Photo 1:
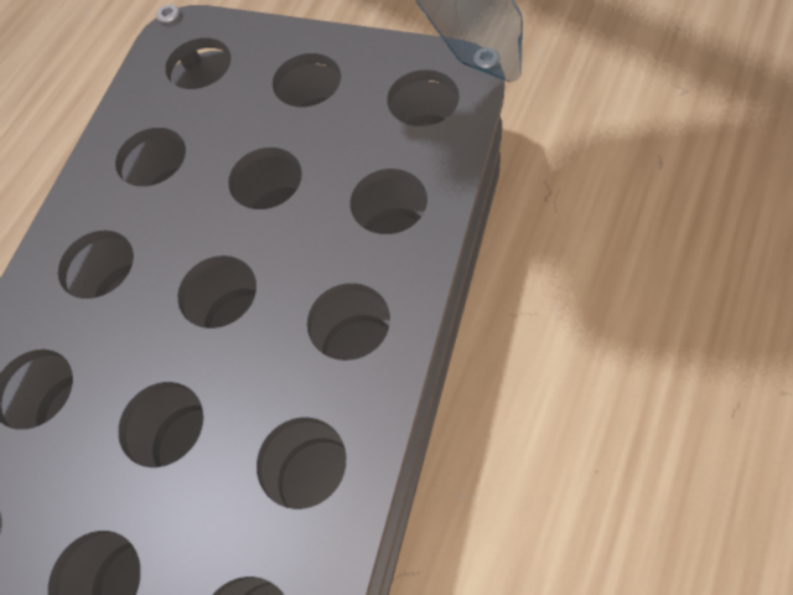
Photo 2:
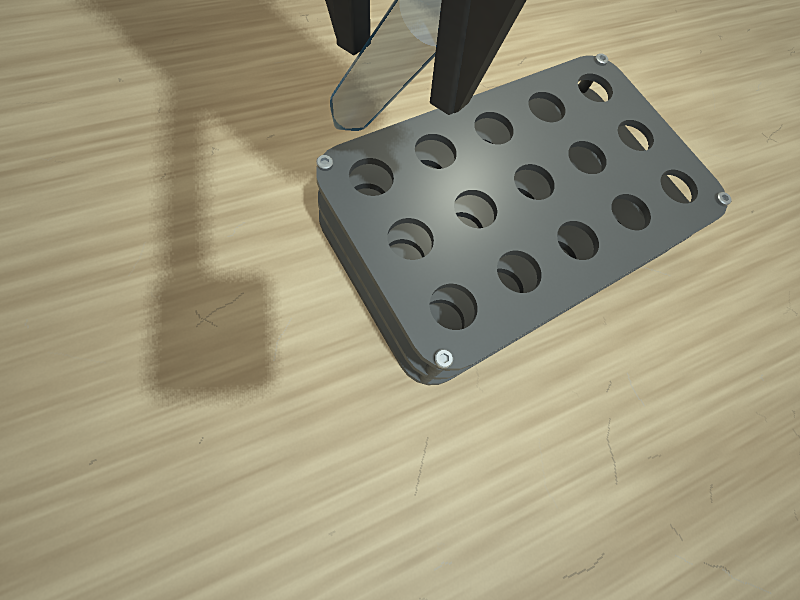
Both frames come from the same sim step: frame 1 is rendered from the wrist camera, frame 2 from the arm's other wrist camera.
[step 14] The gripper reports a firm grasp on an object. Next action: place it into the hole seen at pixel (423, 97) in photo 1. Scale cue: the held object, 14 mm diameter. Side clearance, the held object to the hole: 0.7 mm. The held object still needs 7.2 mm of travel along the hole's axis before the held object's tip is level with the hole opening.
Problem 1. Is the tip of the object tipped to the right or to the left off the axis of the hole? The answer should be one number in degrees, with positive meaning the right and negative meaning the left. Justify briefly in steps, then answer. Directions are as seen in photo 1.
Tip at (513, 74)
10 mm back along its center line: (492, 42)
If it were straight, that would be at (516, 36)
The difference has a component of 23.2 px to the left
At about 5.42 px/mm, that's 23.2 / 5.42 = 4.3 mm
Its tail end leans asin(4.3 / 10) = 25° that way, so its tip points to the right
Final answer: 25
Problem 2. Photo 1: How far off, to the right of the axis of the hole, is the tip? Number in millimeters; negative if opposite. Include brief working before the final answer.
Tip at (513, 74), hole at (423, 97)
Gap along the axis ≈ 7.2 mm
Pushed straight in, it lands at (511, 99)
Its miss has a component of 88.6 px to the right
Scale that way ≈ 4.79 px/mm
Offset = 88.6 / 4.79 = 18.5 mm
Final answer: 18.5
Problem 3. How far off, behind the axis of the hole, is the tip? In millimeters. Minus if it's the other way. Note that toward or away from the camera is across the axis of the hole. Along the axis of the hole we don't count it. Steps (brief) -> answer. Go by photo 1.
Photo 1: tip at (513, 74), hole at (423, 97)
Photo 2: tip at (338, 124), hole at (371, 176)
Let g be the gap along the axis, d the offset away from photo 1's camera, and s the offset to the right in photo 1
s ≈ 18.5 mm
In photo 1 it looks 2.4 mm out along the axis: 0.66 g + 0.75 d - 0.07 s = 2.4
In photo 2 it looks 14.9 mm out along the axis: 0.6 g - 0.6 d + 0.53 s = 14.9
Solving: g = 7.1 mm, d = -1.4 mm
Final answer: -1.4
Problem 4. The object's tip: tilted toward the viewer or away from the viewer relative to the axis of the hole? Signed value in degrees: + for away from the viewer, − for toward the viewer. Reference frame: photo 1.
2
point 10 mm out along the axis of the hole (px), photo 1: (419, 63)
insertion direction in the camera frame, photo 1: [0.10, 0.43, 0.90]
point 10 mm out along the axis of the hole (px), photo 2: (373, 157)
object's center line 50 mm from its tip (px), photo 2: (408, 38)
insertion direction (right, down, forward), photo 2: [-0.14, 0.35, 0.93]
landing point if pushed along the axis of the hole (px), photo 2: (338, 139)
